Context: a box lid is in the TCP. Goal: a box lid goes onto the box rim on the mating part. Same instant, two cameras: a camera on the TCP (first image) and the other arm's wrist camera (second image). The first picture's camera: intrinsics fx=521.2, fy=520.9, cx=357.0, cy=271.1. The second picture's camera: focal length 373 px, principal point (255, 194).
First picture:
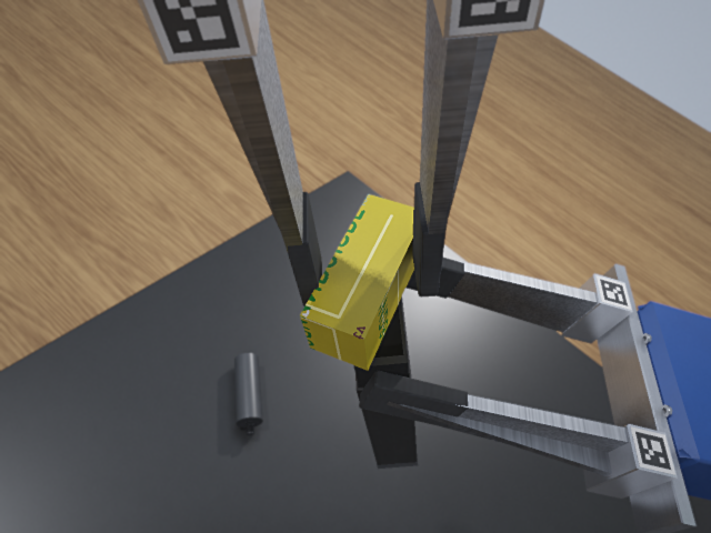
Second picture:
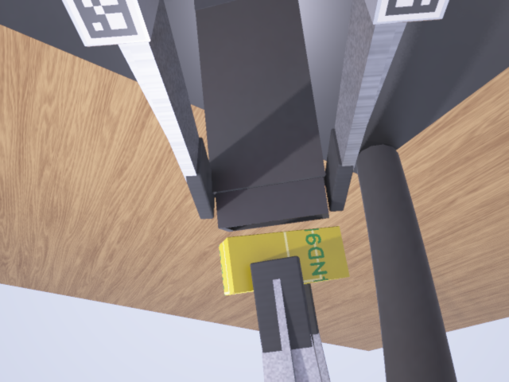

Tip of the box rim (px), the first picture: (375, 303)
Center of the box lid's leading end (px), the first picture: (369, 296)
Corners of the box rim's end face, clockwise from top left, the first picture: (348, 253), (394, 248), (407, 362), (353, 367)
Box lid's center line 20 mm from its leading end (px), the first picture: (367, 266)
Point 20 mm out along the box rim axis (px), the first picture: (371, 273)
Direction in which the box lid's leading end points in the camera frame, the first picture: [0.06, 0.56, 0.83]
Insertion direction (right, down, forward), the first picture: [0.11, 0.58, 0.80]
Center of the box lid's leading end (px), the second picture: (278, 235)
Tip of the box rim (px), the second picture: (275, 223)
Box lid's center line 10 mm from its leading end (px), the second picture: (281, 256)
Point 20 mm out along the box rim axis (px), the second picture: (280, 265)
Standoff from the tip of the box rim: 6 mm
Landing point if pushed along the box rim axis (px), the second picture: (276, 223)
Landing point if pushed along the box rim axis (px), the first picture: (370, 305)
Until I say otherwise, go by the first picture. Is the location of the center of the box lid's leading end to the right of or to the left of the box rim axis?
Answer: Left
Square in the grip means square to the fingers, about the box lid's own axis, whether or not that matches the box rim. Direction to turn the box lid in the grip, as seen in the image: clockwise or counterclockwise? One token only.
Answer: counterclockwise
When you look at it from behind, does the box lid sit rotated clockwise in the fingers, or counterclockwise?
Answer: clockwise
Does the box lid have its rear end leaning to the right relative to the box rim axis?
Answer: Yes
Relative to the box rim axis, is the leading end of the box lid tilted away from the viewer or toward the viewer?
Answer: Away
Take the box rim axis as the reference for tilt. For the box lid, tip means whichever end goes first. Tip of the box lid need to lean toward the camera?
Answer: Yes
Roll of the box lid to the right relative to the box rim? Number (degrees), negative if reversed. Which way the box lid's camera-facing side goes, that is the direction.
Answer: -26.8
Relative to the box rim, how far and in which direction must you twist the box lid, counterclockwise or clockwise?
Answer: Twist it 26.8° counterclockwise.
